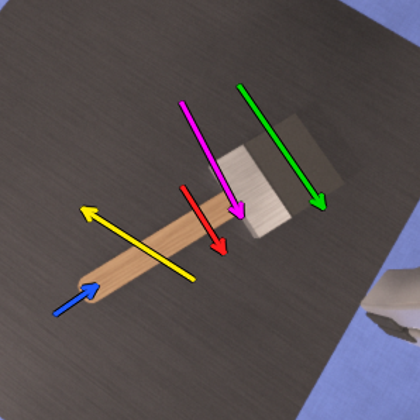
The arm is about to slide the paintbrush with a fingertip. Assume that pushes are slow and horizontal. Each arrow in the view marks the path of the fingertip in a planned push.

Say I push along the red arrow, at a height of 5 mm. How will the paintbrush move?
It slides, and turns counterclockwise by about 30° (seen from above).
